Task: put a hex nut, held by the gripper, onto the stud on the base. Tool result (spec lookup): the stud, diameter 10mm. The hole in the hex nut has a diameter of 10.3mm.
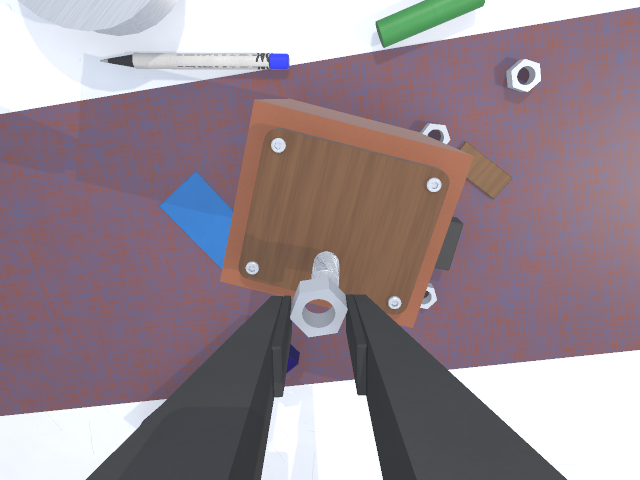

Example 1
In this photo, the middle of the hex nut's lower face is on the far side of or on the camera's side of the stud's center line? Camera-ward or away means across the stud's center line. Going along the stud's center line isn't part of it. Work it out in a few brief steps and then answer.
Leading end at (318, 299), stud at (324, 283)
Gap along the axis ≈ 7.3 mm
Pushed straight on, it lands at (319, 290)
Its miss has a component of 8.0 px away from the camera
Scale that way ≈ 2.67 px/mm
Offset = 8.0 / 2.67 = 3.0 mm
Answer: far side

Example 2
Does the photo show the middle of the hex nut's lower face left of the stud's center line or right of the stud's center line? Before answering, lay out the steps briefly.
Leading end at (318, 299), stud at (324, 283)
Gap along the axis ≈ 7.3 mm
Pushed straight on, it lands at (319, 290)
Its miss has a component of 4.7 px left
Scale that way ≈ 2.92 px/mm
Offset = 4.7 / 2.92 = 1.6 mm
Answer: left

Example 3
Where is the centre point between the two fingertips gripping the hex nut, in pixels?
(318, 313)

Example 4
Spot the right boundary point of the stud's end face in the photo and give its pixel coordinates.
(338, 284)

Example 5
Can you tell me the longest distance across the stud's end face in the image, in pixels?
28 px

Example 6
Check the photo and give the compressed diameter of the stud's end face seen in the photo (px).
26 px

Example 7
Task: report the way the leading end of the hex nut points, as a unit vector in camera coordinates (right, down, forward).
[-0.01, -0.37, 0.93]

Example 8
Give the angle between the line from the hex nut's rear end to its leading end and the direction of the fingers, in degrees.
12°

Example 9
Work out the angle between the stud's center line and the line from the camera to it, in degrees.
24°

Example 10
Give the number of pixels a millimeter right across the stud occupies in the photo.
2.9

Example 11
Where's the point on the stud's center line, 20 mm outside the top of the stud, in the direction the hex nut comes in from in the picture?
(322, 310)

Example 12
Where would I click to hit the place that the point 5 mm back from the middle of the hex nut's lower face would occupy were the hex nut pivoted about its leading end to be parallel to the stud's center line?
(317, 306)
